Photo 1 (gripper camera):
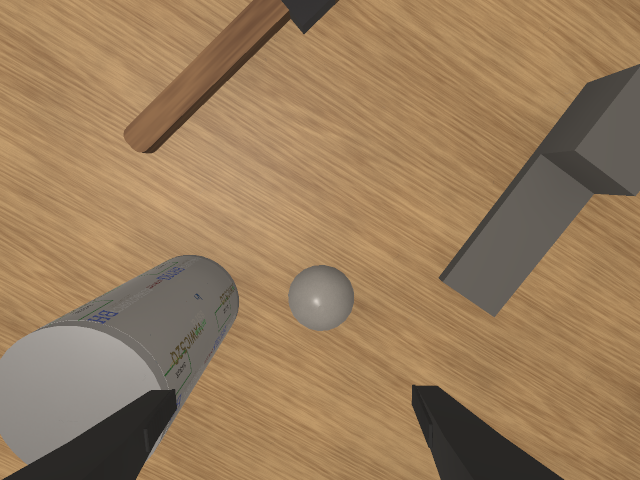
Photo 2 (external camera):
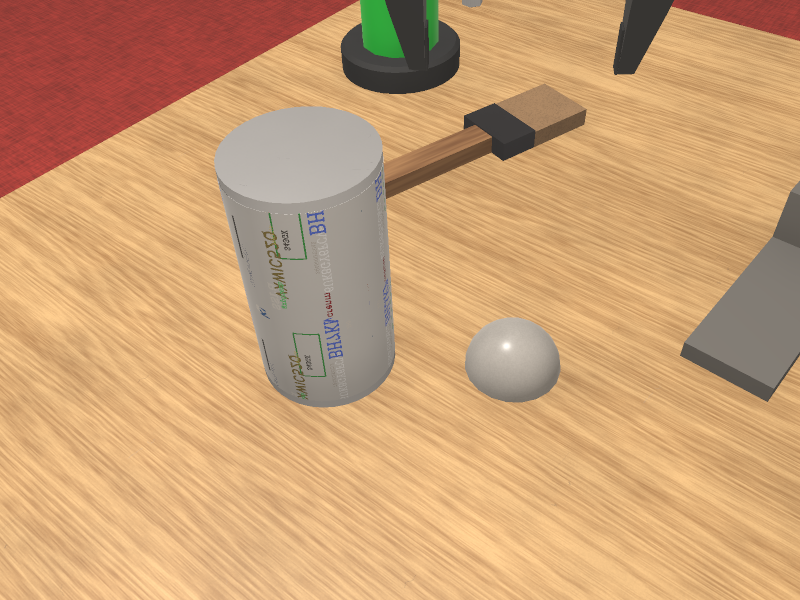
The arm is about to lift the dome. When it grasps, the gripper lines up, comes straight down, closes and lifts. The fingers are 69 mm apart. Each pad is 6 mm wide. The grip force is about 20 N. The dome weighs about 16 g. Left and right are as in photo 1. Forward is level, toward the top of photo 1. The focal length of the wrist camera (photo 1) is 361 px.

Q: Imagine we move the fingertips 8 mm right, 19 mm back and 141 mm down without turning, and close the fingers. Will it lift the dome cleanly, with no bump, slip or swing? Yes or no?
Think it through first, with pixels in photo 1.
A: Open fingertips: (271, 300) and (371, 298)
Their height above the table: 7 mm
Way in: clear.
The fingers overlap it by 16 mm from their tips.
Width at the pads: 43 mm
Once gripped, the pads press on it about 20° from head-on.
Weight: about 16 g
Center of mass: (321, 301), 1 mm horizontally from the middle of where it's gripped
The pads can hold that.
Answer: Yes

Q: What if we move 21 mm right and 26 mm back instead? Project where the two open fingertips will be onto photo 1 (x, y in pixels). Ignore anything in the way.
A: (251, 476) and (478, 473)

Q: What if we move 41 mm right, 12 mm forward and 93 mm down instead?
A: (319, 274) and (447, 271)

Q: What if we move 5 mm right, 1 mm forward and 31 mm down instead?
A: (223, 346) and (406, 342)
